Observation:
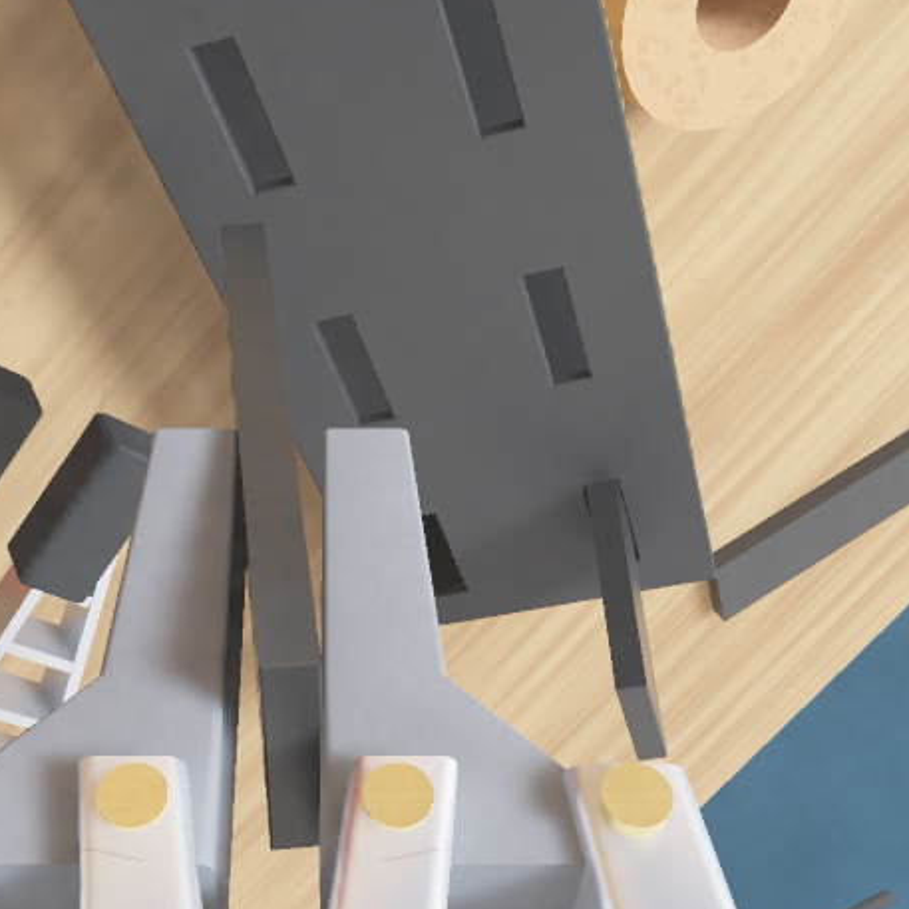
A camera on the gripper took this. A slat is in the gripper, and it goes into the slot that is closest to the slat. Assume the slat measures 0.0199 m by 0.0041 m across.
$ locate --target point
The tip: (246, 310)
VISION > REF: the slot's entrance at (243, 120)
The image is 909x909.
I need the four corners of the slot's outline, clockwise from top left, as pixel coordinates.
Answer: (188, 50), (231, 38), (294, 185), (254, 194)
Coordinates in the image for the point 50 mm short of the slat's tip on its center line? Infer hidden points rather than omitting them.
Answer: (287, 693)
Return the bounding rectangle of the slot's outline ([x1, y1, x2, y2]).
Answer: [188, 38, 294, 194]
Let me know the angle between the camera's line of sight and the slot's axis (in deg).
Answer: 37°
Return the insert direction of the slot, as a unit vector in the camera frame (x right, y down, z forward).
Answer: [0.00, -0.75, 0.66]
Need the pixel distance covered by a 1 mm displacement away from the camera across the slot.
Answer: 7.3
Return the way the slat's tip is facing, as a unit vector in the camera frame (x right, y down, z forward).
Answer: [-0.11, -0.62, 0.78]
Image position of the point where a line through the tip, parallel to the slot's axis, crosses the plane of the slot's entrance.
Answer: (257, 127)
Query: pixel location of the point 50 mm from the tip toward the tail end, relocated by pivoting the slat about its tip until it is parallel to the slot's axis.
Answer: (220, 766)
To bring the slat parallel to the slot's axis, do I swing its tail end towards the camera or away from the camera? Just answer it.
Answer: away
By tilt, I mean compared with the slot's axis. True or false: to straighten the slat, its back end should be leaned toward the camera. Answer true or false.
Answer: false
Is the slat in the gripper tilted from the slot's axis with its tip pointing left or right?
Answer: left
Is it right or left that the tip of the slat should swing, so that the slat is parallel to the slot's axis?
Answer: right
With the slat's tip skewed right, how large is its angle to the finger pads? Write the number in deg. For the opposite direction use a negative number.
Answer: -6
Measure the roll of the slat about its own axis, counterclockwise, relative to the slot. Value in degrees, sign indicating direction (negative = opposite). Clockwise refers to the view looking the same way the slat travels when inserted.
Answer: -17
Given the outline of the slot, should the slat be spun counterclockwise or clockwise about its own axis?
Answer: counterclockwise
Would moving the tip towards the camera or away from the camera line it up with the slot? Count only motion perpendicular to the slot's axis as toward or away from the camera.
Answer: towards
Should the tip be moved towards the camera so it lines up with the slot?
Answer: yes
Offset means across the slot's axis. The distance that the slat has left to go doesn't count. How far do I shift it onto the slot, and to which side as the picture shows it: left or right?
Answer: 2 mm to the left
